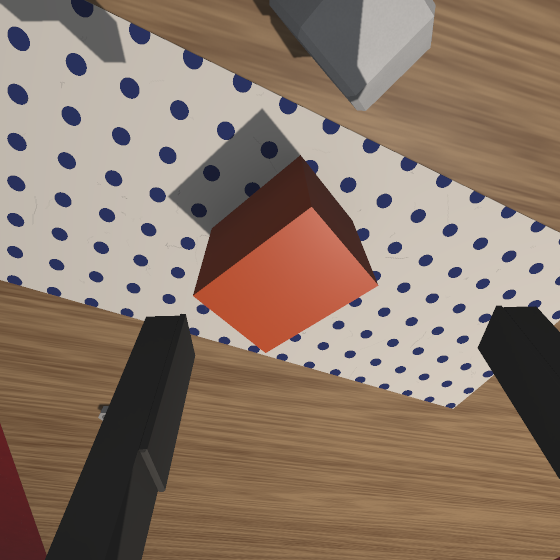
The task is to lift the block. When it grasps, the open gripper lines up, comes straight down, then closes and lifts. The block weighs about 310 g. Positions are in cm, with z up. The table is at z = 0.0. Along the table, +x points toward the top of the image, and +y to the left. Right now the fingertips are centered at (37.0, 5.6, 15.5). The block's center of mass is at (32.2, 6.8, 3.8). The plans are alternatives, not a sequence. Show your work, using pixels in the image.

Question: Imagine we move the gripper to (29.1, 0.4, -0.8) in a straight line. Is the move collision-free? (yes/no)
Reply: Path of the gripper's tip: (338, 331) to (364, 254)
Height above the table: 15.5 cm to -0.8 cm
After 9.2 cm, a finger hits the block at (278, 288).
Answer: no

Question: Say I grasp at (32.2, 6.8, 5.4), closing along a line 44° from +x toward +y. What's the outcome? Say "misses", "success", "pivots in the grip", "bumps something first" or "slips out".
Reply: Open fingertips: (231, 223) and (328, 305)
Their height above the table: 5.4 cm
Way in: clear.
The fingers overlap it by 2.1 cm from their tips.
Width at the pads: 5.9 cm
Once gripped, the pads press on it about 5° from head-on.
Weight: about 310 g
Center of mass: (283, 253), 0.1 cm horizontally from the middle of where it's gripped
The pads can hold that.
Answer: success
